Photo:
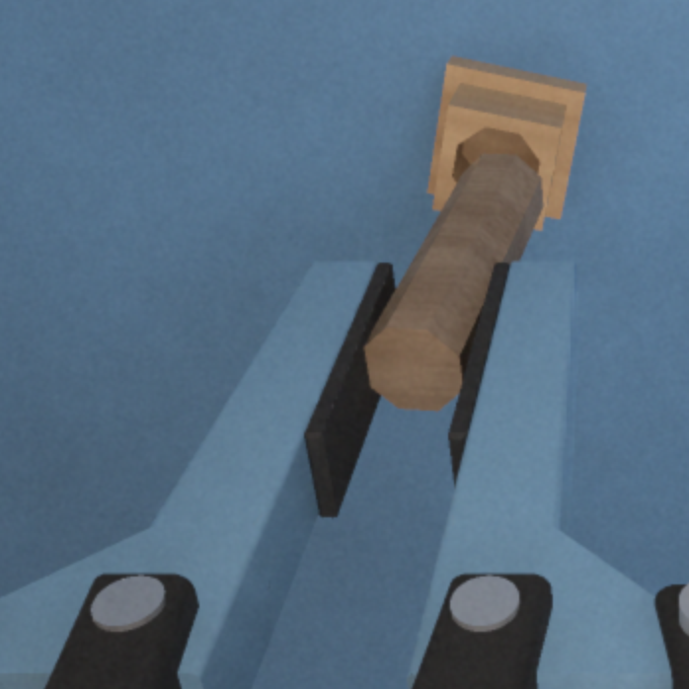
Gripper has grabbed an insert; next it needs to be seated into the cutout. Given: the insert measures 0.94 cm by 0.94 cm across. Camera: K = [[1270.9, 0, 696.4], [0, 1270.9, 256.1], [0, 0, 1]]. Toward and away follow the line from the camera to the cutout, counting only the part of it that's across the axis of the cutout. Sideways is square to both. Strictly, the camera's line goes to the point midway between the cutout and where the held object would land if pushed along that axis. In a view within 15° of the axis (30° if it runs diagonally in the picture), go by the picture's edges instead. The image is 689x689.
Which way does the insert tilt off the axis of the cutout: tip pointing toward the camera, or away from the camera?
toward
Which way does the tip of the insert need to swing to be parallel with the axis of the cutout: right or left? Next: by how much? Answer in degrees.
4° left
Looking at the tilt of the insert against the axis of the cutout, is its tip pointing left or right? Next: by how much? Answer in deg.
4° right
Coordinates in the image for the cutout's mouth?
(496, 169)
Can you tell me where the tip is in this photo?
(503, 189)
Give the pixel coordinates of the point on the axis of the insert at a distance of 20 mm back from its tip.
(457, 281)
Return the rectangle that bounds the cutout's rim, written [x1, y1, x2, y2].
[452, 128, 539, 209]
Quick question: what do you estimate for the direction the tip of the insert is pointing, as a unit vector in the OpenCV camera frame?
[0.11, -0.52, 0.85]
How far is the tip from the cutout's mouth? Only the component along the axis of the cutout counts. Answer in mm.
6.4 mm
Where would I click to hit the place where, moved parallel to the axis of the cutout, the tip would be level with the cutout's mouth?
(509, 171)
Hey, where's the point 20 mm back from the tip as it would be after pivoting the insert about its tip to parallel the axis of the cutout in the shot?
(481, 257)
